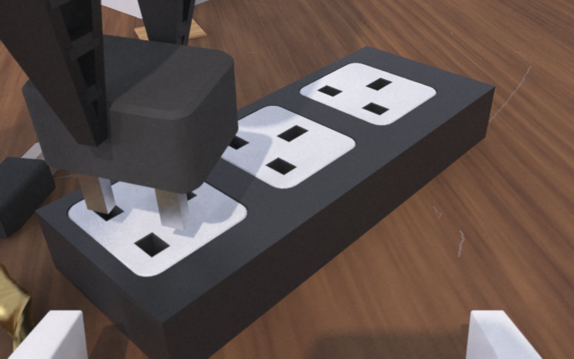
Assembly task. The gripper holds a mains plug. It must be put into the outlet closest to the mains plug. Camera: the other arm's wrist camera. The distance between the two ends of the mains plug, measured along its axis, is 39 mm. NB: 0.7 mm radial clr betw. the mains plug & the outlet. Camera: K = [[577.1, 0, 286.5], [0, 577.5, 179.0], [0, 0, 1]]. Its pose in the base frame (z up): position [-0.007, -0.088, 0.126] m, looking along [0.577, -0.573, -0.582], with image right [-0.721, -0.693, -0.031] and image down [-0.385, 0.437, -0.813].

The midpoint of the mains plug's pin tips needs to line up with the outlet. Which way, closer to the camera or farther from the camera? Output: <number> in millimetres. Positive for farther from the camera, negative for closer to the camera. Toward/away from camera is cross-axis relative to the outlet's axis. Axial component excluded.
+2
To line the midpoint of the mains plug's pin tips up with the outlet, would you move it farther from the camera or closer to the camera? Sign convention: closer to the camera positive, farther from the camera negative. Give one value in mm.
-2
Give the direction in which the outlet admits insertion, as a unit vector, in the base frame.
[0.00, 0.00, -1.00]
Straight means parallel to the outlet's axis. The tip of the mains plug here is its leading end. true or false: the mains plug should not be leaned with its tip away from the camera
true
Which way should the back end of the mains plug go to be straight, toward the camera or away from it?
Away from the camera, by 3°.
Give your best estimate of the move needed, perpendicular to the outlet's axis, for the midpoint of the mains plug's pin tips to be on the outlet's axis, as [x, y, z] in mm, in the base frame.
[2.3, -0.7, 0.0]
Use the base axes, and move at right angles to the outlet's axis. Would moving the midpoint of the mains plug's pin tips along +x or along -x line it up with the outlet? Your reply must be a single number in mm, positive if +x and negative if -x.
+2
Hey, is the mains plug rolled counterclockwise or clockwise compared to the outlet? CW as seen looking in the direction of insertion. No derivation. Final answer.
Counterclockwise
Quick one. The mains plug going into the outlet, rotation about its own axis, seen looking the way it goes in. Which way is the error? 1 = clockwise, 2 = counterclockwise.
2
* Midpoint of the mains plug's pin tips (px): (155, 194)
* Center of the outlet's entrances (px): (156, 210)
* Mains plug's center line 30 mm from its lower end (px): (137, 100)
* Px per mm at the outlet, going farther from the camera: 2.1
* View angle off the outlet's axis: 53°
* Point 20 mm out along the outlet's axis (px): (144, 152)
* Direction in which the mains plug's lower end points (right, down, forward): [0.01, 0.78, 0.62]
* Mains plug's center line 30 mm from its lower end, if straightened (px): (135, 97)
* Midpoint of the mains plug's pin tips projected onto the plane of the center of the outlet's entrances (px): (159, 215)
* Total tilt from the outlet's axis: 3°
